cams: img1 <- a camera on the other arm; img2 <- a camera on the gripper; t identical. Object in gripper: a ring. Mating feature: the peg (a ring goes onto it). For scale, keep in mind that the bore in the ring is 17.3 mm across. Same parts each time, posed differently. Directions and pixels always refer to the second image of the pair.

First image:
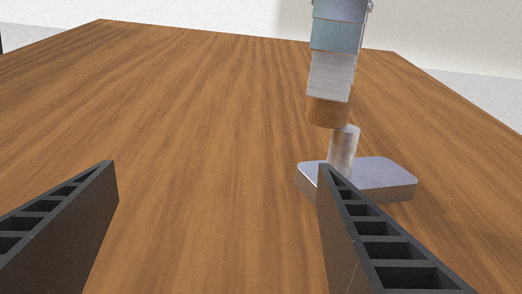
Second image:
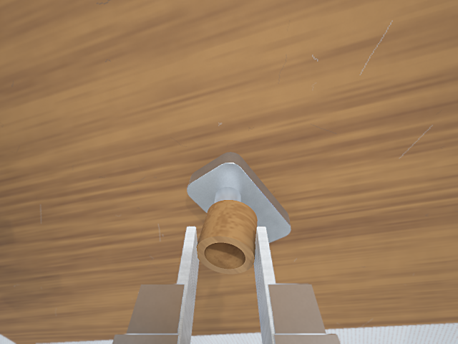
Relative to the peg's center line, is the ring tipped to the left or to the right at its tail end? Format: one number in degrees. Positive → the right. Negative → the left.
-5
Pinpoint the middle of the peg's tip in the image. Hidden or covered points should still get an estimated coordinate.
[224, 234]
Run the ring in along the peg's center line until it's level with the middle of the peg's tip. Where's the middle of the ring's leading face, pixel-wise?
[231, 217]

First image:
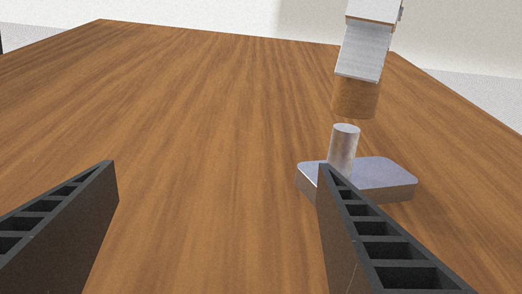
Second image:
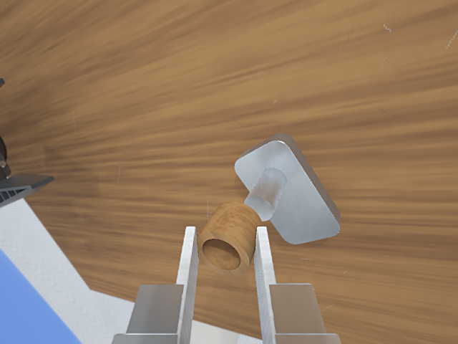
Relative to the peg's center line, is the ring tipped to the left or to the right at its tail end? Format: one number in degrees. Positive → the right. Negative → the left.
2
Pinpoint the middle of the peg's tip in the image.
[258, 208]
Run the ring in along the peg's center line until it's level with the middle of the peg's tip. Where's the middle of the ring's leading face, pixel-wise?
[246, 208]

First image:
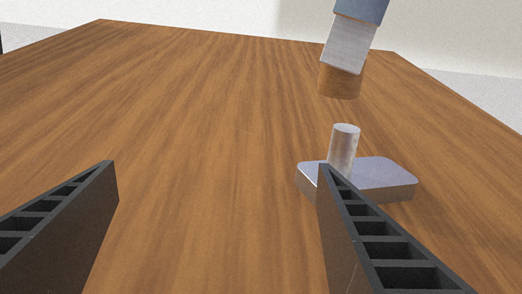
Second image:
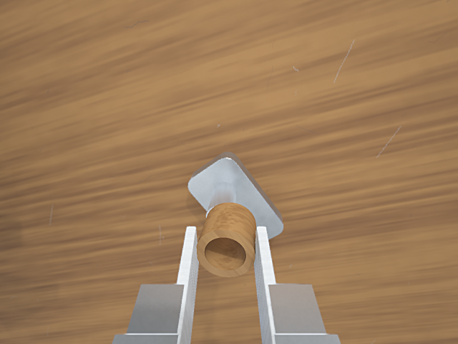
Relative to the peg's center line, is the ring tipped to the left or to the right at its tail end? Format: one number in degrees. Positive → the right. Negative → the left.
-2
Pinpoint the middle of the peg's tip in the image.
[219, 217]
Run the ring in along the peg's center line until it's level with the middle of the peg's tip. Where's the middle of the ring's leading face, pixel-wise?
[233, 205]

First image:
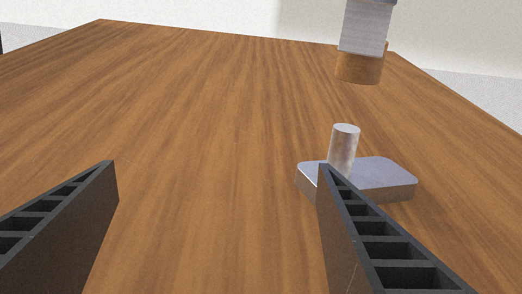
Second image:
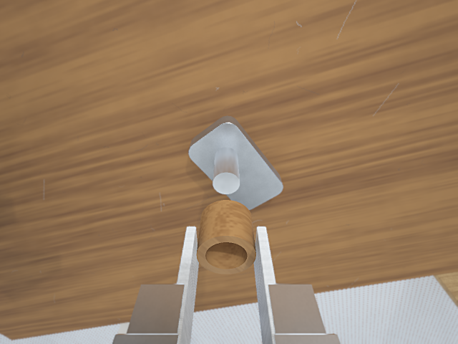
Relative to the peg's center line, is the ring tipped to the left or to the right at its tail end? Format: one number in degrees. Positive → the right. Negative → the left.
0
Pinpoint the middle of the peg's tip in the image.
[226, 183]
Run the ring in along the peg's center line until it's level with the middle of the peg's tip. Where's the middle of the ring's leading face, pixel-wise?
[226, 183]

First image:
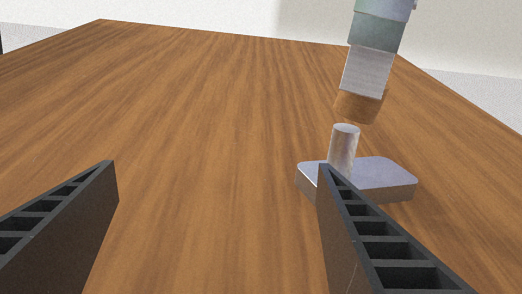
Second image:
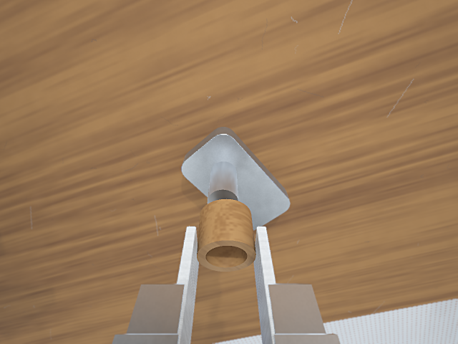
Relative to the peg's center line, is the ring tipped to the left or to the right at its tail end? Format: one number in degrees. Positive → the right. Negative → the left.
2
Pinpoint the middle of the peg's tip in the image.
[222, 202]
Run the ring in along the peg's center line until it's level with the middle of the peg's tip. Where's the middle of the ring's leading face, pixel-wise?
[225, 205]

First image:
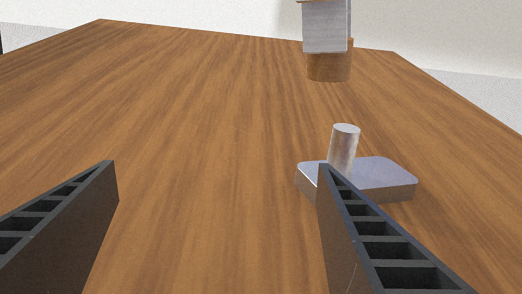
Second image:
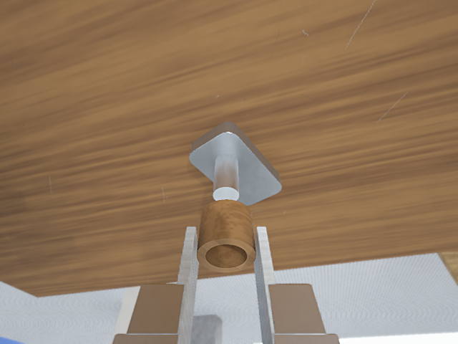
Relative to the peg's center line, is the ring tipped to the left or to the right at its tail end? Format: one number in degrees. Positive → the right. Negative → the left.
0
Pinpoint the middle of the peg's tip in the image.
[226, 195]
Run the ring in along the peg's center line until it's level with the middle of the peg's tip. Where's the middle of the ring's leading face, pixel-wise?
[226, 177]
